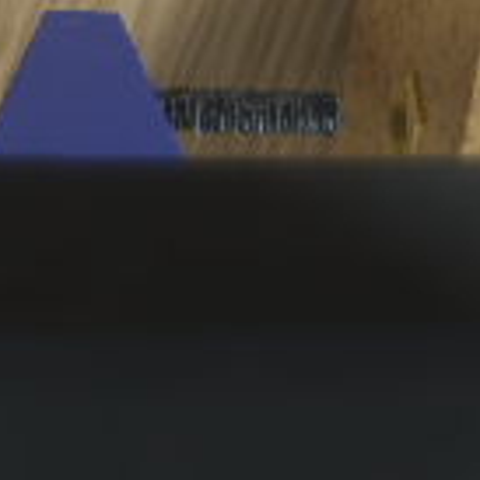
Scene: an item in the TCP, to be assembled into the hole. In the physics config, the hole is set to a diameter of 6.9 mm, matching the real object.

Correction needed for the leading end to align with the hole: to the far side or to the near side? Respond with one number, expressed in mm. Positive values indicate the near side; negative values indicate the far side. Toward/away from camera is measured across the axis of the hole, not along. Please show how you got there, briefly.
Leading end at [335, 114], hole at [398, 124]
Gap along the axis ≈ 7.5 mm
Pushed straight in, it lands at [394, 114]
Its miss has a component of 4.0 px to the far side
Scale that way ≈ 2.3 px/mm
Offset = 4.0 / 2.3 = 1.7 mm
=> 1.7

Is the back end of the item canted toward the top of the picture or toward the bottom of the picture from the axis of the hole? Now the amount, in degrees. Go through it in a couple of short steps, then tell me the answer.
Leading end at [335, 114]
20 mm back along its center line: [173, 109]
If it were straight, that would be at [173, 112]
The difference has a component of 3.3 px toward the top of the picture
At about 8.35 px/mm, that's 3.3 / 8.35 = 0.4 mm
Its back end leans asin(0.4 / 20) = 1° that way, so its leading end points toward the bottom of the picture
=> Up, 1°

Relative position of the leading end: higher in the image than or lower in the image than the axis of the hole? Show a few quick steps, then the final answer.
Leading end at [335, 114], hole at [398, 124]
Gap along the axis ≈ 7.5 mm
Pushed straight in, it lands at [394, 114]
Its miss has a component of 10.2 px toward the top of the picture
Scale that way ≈ 8.2 px/mm
Offset = 10.2 / 8.2 = 1.2 mm
=> Higher
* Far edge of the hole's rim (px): [390, 124]
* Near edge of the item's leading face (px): [341, 114]
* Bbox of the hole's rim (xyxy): [390, 96, 406, 153]
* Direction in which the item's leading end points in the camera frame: [1.00, 0.03, -0.03]
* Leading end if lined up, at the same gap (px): [339, 124]
